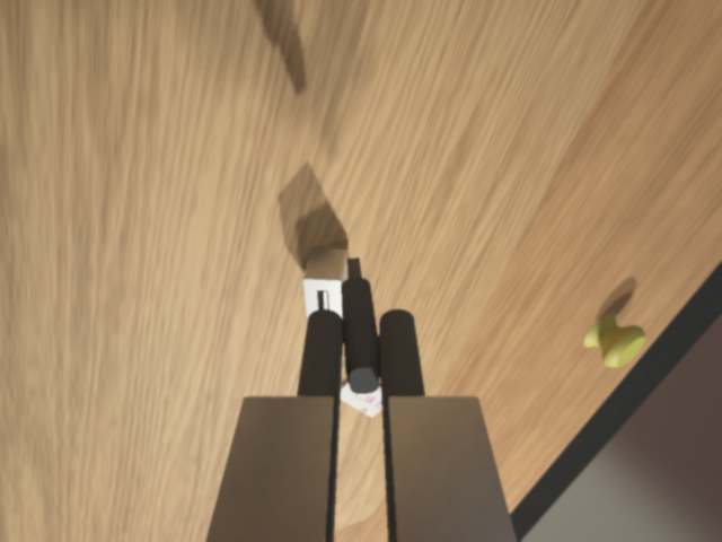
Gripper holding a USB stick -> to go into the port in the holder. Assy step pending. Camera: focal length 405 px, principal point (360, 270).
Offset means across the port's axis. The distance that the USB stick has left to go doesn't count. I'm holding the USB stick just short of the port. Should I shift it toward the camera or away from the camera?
I should shift it away from the camera.
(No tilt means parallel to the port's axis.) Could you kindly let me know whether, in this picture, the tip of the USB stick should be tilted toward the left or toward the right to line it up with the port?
The tip should be tilted toward the right.
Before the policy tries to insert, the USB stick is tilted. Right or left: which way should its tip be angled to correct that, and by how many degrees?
Right, 8 degrees
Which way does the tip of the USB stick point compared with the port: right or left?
Left
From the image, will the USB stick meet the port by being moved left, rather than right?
Yes
